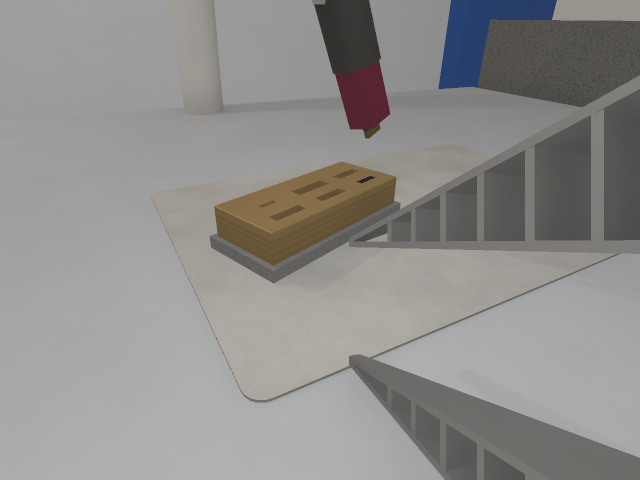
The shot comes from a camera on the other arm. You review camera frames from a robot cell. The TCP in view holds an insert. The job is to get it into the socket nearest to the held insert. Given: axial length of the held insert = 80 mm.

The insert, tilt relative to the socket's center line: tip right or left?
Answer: Right
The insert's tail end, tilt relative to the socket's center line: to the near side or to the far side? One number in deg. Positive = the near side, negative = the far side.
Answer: 8
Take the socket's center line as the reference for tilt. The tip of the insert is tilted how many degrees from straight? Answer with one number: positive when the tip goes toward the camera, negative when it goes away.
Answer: -8°
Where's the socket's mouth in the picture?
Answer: x=366, y=179
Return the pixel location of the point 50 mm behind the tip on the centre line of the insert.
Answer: x=349, y=37
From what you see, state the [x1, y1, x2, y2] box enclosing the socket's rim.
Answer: [356, 175, 375, 183]
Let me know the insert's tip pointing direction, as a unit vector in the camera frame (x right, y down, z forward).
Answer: [0.29, 0.79, 0.54]
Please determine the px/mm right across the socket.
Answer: 1.7
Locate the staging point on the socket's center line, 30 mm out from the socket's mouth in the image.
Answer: x=369, y=127
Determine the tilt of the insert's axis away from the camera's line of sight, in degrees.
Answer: 70°
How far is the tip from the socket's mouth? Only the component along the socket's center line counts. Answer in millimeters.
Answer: 27.3 mm
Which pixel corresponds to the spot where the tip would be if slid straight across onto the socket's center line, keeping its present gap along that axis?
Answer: x=369, y=132
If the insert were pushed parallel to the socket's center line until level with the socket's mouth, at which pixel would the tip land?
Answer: x=369, y=180
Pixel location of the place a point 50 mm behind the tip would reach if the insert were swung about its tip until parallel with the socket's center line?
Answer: x=380, y=31
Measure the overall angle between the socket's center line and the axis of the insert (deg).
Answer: 18°
